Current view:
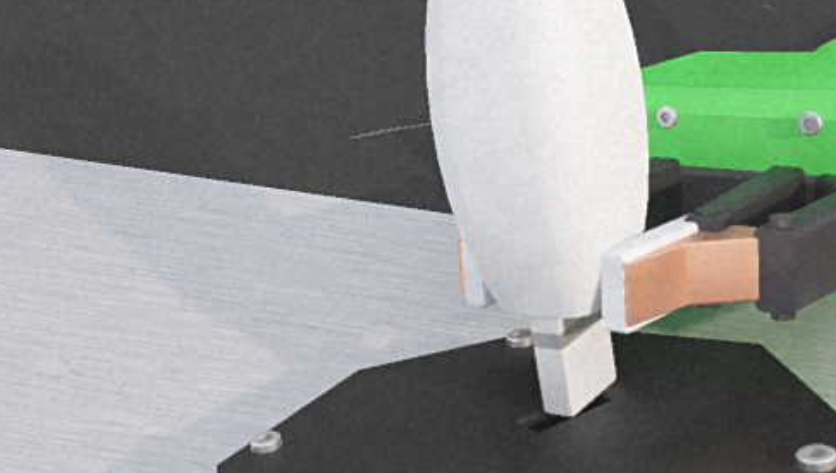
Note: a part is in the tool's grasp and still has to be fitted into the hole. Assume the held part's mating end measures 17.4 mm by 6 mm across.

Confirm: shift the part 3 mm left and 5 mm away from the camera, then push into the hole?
No. That move goes the wrong way. Turn the part 23° clockwise, as seen from its rear end. Move the part 3 mm left and 5 mm toward the camera. Then slide it straight in.
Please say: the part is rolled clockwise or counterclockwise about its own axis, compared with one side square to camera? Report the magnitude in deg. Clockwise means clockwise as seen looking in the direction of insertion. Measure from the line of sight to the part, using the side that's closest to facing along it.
clockwise, 33°
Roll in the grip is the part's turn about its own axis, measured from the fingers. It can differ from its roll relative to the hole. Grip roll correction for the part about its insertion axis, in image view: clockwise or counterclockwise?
clockwise
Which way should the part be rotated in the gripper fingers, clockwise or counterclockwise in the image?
Clockwise
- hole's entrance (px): [566, 409]
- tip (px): [581, 396]
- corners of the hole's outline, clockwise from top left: [519, 421], [592, 389], [613, 398], [538, 430]
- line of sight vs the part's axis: 65°
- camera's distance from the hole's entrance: 26.3 cm
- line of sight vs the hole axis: 64°
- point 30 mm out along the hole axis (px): [543, 264]
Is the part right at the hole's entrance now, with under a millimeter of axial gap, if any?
yes
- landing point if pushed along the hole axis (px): [581, 396]
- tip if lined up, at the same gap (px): [566, 409]
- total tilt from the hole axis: 0°
